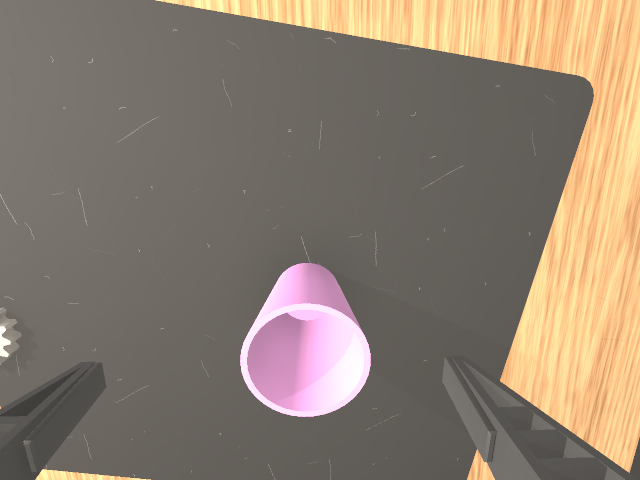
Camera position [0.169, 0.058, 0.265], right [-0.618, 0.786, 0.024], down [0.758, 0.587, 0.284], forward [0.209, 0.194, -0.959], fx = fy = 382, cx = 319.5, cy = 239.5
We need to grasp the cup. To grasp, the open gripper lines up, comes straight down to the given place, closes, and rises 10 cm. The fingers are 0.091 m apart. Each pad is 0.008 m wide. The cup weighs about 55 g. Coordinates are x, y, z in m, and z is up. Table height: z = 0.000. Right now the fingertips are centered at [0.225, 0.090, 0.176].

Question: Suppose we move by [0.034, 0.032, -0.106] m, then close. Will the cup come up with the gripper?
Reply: Yes.

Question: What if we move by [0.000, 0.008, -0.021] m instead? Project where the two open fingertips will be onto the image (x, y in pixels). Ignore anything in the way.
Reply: [159, 346] and [438, 341]

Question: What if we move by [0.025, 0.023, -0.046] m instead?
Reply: [182, 373] and [404, 369]

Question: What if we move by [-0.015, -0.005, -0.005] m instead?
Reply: [124, 314] and [460, 310]

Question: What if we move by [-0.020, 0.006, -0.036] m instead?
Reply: [202, 279] and [461, 276]
